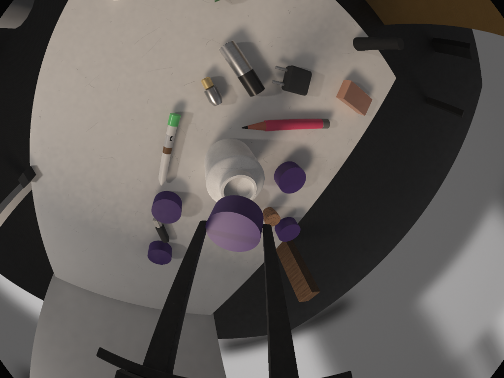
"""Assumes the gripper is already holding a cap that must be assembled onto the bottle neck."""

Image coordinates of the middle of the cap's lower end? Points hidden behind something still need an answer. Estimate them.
(238, 216)
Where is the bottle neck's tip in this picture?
(239, 191)
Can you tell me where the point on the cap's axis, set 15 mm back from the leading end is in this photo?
(234, 228)
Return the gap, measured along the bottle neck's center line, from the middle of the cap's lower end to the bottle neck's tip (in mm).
38.7
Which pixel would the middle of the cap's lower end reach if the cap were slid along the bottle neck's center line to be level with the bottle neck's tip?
(231, 192)
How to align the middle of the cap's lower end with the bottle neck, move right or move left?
Right
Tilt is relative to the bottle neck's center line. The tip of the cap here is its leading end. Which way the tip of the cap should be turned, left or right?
It should be turned to the left.
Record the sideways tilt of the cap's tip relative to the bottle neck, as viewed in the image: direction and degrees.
Right, 22°
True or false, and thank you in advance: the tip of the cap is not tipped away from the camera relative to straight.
False
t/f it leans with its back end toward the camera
true
